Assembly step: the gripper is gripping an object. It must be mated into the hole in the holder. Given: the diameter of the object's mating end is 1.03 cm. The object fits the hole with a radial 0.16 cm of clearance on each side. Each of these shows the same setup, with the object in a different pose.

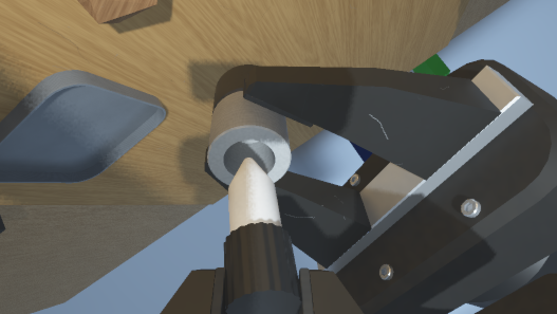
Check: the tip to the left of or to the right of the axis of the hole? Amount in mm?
left, 0.2 mm
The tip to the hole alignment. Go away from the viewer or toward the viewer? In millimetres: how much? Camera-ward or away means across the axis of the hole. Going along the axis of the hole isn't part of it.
away, 5.0 mm
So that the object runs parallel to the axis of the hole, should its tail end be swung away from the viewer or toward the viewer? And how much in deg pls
toward, 2 deg
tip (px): (248, 161)
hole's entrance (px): (249, 160)
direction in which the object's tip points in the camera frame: [-0.09, -0.68, 0.72]

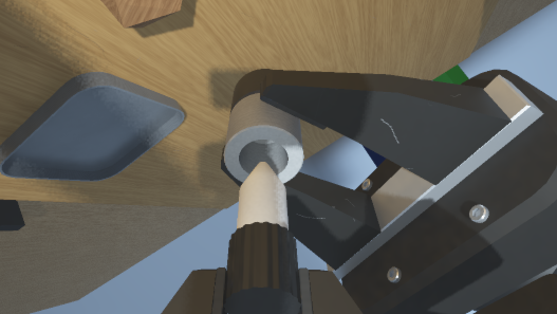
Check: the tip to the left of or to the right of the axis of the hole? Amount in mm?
left, 0.1 mm
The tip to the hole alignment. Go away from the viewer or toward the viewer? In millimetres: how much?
away, 6.1 mm
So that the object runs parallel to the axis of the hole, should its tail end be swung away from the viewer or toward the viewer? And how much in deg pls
0 deg
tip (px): (262, 165)
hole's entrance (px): (263, 159)
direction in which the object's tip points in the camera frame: [0.01, -0.65, 0.76]

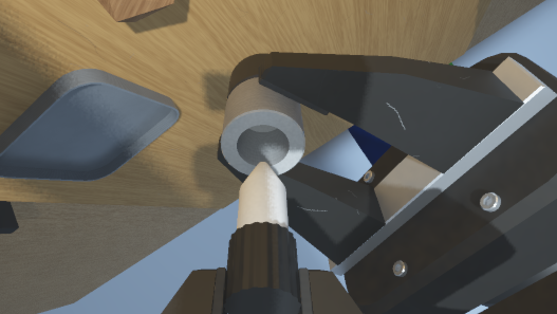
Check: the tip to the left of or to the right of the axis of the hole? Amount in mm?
0.0 mm
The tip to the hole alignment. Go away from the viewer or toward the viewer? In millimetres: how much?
0.0 mm
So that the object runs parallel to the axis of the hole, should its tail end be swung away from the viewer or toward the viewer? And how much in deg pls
0 deg
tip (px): (262, 165)
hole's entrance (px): (262, 146)
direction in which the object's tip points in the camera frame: [0.01, -0.65, 0.76]

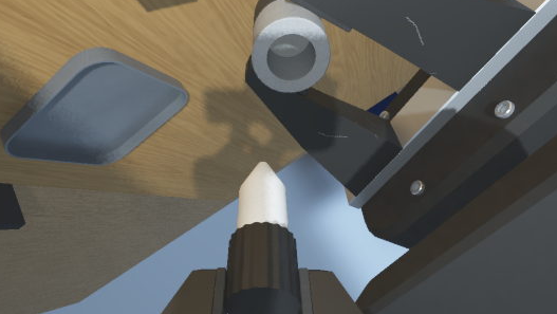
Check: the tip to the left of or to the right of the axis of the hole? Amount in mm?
left, 8.7 mm
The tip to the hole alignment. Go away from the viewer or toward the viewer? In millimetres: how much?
toward, 13.6 mm
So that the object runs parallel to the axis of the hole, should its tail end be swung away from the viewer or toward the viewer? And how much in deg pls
0 deg
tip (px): (262, 165)
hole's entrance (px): (291, 58)
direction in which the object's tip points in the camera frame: [0.01, -0.65, 0.76]

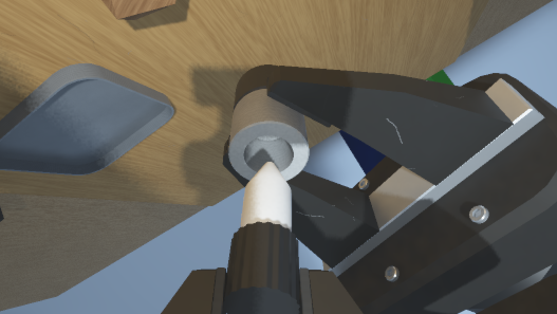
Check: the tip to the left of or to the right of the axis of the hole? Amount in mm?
right, 0.2 mm
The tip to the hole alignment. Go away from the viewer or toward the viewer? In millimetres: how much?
away, 4.9 mm
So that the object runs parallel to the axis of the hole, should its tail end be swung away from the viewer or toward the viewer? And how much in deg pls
0 deg
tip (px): (269, 165)
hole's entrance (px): (268, 155)
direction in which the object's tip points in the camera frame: [0.06, -0.65, 0.76]
